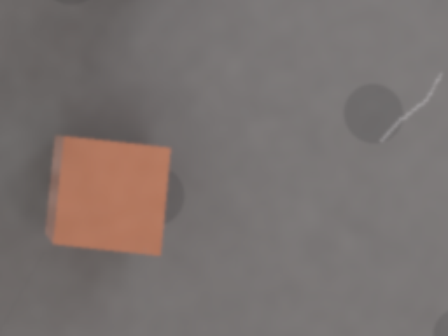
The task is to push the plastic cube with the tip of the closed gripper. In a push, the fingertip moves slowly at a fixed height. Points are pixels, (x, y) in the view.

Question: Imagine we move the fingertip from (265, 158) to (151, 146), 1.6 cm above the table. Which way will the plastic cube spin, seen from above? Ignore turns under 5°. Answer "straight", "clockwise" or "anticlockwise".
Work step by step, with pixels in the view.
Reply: In the view, it goes mostly left.
The center of mass is at (105, 192). Projected to the push's height, it's at (109, 194).
The push's line passes above the center of mass.
Pushing left, above the center of mass, turns it counterclockwise.
Answer: anticlockwise
